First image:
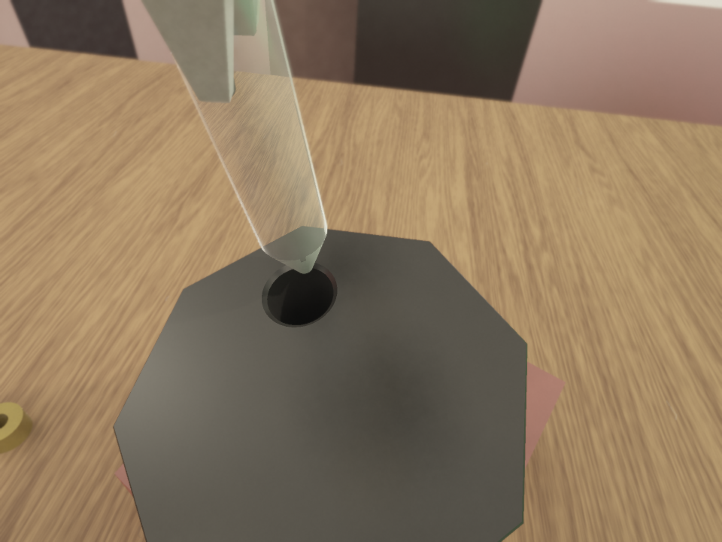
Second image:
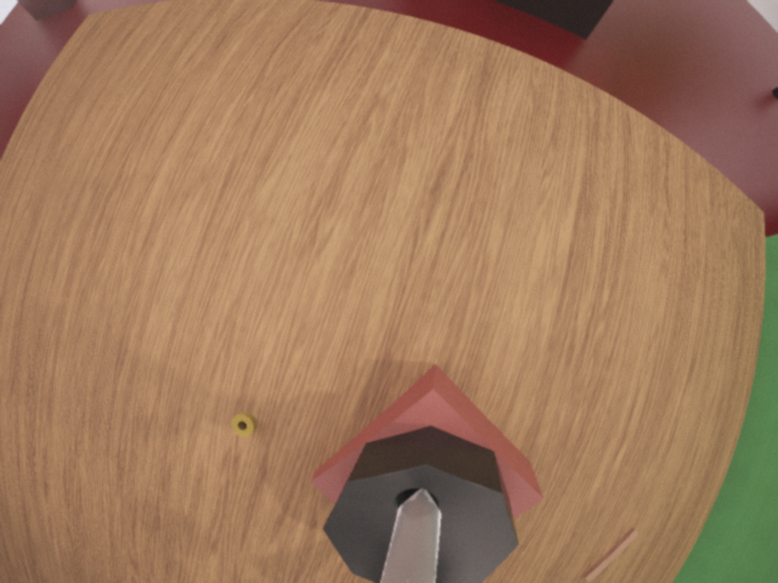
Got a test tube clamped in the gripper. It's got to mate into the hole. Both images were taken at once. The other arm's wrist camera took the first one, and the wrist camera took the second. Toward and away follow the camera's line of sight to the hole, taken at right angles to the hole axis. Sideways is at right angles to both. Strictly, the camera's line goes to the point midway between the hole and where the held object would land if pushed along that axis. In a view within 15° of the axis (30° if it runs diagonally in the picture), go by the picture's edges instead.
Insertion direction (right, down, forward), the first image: [0.09, 0.55, 0.83]
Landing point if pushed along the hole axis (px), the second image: [422, 492]
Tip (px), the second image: [422, 492]
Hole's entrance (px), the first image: [299, 292]
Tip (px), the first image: [304, 267]
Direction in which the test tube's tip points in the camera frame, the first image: [0.09, 0.55, 0.83]
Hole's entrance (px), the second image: [416, 505]

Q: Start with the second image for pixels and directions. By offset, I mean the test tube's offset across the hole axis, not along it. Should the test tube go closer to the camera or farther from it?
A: Farther
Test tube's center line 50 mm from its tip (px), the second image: [411, 564]

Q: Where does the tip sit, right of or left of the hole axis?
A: Right

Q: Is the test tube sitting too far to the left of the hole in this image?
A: No
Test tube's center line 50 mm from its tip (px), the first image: [261, 140]
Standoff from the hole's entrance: 0.2 mm
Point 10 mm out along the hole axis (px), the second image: [414, 517]
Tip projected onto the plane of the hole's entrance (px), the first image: [305, 267]
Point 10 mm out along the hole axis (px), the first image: [292, 274]

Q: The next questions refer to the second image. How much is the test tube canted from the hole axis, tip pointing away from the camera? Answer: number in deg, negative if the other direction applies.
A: 0
